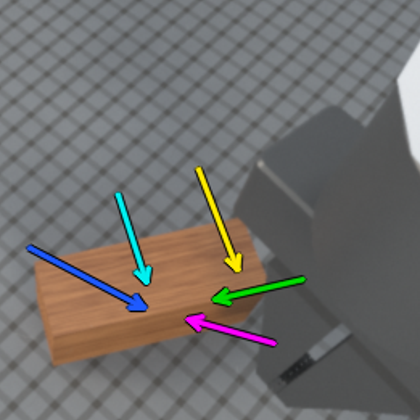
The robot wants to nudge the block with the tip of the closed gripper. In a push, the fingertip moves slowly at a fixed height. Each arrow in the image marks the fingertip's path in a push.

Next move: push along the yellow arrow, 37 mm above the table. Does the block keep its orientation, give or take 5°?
No

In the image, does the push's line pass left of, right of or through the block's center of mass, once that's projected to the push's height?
Right of it

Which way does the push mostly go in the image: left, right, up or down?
down

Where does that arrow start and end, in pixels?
From (198, 169) to (237, 269)
